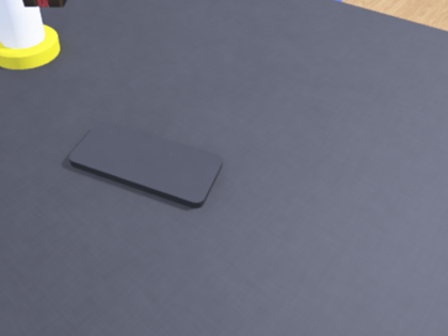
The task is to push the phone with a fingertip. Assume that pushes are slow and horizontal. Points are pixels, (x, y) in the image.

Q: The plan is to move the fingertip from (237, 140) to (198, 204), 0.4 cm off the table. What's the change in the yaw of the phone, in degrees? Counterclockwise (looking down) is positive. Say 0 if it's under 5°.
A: -36

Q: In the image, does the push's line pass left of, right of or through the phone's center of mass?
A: Right of it

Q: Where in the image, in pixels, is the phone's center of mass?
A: (145, 160)

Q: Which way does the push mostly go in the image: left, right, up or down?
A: down
